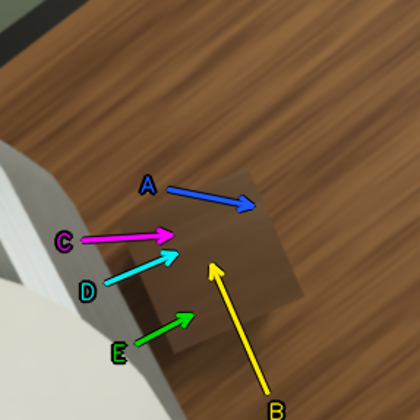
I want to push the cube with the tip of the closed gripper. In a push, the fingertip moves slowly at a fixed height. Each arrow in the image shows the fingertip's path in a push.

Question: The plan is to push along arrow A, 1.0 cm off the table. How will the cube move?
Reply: It slides, and turns clockwise by about 25° (seen from above).

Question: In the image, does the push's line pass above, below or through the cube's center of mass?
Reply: Above it

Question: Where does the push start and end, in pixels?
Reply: From (168, 189) to (251, 205)
